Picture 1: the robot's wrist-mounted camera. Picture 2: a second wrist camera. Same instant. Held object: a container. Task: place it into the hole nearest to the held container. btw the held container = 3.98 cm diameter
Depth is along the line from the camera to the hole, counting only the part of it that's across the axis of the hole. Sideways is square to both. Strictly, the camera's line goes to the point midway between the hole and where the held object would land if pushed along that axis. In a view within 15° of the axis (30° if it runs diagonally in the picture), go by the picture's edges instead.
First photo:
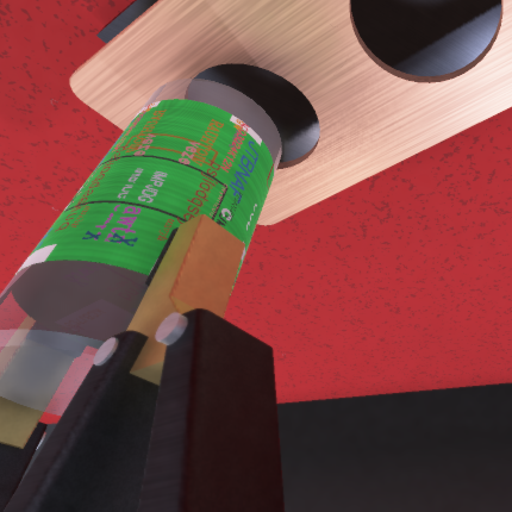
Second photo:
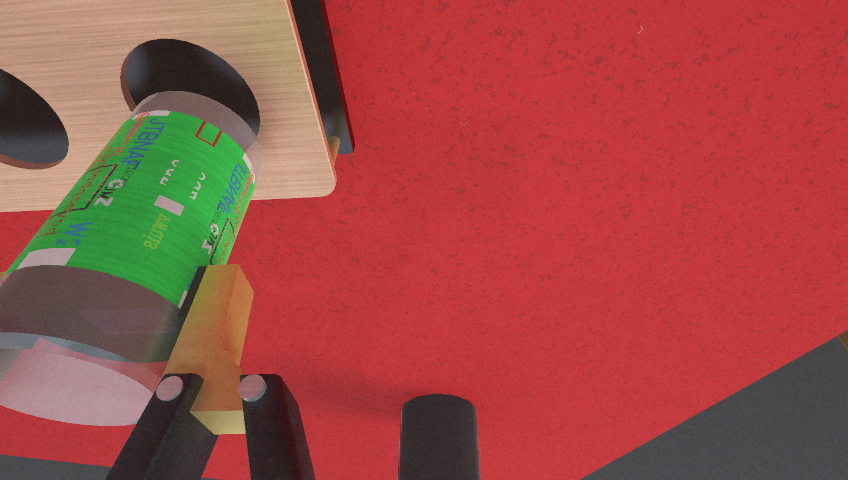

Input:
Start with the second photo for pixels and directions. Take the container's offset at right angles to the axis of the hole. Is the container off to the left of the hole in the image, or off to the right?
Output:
It's off to the right.
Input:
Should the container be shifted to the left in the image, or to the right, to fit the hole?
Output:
It should be shifted to the left.
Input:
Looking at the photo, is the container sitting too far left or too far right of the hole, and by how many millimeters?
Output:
Too far right, 8.3 mm
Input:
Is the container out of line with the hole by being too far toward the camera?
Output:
No
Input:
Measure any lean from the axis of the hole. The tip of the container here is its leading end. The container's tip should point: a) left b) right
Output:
b
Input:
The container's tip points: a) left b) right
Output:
a
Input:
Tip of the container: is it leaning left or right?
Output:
Left.
